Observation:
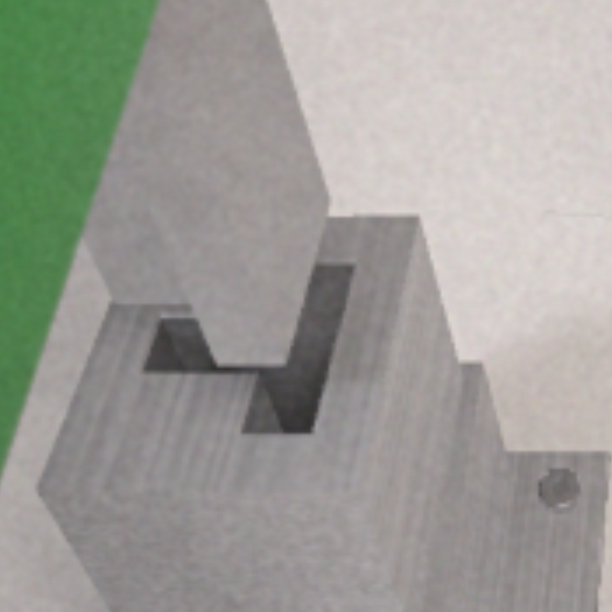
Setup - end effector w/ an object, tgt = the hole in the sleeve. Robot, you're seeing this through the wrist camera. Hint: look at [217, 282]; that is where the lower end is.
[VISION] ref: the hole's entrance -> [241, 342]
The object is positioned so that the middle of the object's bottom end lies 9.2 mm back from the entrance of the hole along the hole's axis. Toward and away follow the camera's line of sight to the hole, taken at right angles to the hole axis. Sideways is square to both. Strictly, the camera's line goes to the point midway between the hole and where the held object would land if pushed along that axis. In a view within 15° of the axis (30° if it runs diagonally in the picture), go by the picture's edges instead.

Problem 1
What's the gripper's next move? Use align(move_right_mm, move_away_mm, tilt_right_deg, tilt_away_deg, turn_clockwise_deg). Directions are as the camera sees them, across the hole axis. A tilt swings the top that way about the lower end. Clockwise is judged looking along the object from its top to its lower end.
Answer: align(-0.1, 0.0, 0, 0, 0)
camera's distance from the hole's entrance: 15.5 cm
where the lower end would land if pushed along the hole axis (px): [242, 342]
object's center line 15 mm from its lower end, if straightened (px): [173, 173]
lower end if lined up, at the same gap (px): [217, 282]
